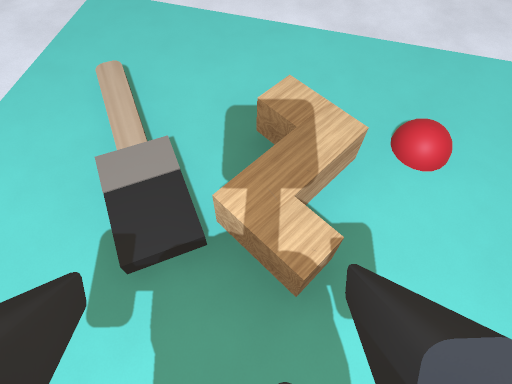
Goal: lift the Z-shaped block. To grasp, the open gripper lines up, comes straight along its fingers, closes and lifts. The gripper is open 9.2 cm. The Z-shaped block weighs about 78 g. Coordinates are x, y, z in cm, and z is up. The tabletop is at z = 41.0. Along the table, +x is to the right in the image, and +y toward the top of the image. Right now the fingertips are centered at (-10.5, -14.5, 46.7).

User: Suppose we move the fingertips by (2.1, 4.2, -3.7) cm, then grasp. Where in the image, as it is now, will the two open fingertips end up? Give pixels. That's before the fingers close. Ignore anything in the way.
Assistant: (177, 226) and (359, 221)

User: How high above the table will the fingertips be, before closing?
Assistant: 2.0 cm

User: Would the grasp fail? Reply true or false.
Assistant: false

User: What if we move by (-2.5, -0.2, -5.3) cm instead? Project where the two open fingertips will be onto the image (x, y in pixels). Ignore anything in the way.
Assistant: (74, 324) and (268, 317)

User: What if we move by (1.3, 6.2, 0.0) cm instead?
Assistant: (149, 146) and (357, 143)
